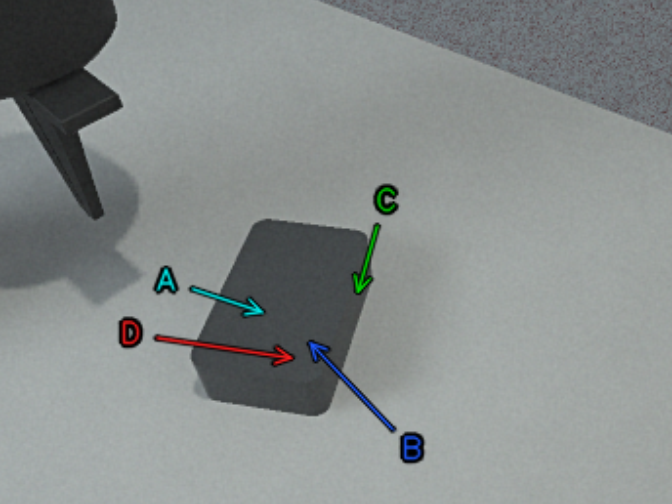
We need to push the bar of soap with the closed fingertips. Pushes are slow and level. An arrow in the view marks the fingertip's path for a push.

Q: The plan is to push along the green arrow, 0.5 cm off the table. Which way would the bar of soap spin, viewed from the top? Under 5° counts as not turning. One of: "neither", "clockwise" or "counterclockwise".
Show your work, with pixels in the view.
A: The push goes from (377, 225) to (358, 291).
In the view, it goes mostly down.
The center of mass is at (289, 312). Projected to the push's height, it's at (292, 322).
The push's line passes right of the center of mass.
Pushing down, right of the center of mass, turns it clockwise.
Answer: clockwise
